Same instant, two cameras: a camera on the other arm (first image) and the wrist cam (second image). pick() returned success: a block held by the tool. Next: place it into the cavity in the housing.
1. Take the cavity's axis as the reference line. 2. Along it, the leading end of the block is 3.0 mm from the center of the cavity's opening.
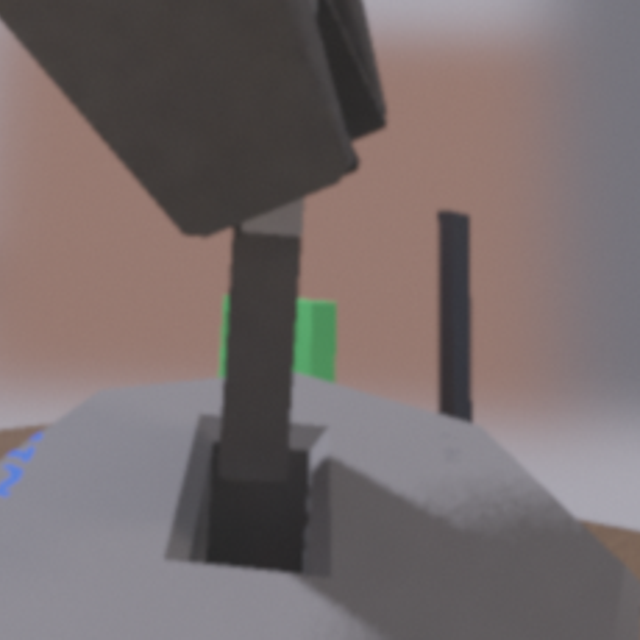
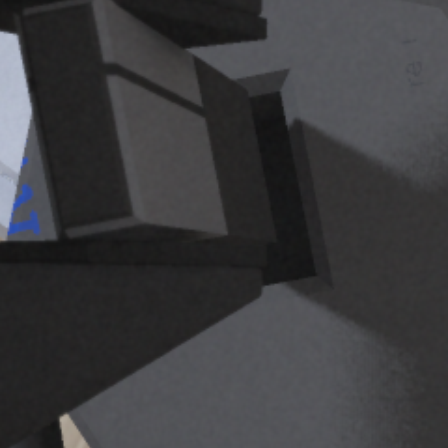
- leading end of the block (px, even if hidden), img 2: (234, 172)
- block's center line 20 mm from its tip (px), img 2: (181, 153)
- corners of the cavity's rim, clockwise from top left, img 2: (180, 107), (277, 88), (313, 275), (217, 294)
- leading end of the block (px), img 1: (257, 441)

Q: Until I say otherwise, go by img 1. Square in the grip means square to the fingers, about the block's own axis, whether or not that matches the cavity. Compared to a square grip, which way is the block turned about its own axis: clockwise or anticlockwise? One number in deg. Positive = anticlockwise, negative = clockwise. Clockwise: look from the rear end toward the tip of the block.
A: 11

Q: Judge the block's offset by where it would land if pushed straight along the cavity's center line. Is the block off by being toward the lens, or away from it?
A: Away from the lens, 1.8 mm.

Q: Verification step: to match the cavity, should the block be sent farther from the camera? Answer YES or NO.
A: NO
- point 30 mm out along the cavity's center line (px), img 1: (277, 158)
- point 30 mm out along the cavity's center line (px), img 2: (165, 166)
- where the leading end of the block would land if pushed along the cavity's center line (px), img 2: (241, 174)
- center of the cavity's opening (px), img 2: (247, 191)
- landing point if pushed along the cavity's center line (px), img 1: (255, 473)
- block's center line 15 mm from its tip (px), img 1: (267, 282)
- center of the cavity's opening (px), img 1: (256, 484)

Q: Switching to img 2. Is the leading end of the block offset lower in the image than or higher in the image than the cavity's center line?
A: higher

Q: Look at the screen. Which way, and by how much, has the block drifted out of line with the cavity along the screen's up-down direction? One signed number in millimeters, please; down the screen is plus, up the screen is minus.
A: -1.7 mm
